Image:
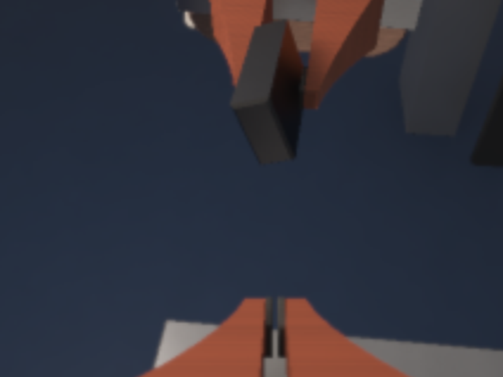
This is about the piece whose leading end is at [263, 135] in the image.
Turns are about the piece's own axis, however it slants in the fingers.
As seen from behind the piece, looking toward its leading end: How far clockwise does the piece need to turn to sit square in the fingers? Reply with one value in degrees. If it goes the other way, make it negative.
-20
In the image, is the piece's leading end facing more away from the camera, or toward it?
Toward
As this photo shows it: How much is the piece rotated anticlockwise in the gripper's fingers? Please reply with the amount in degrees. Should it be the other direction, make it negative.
20
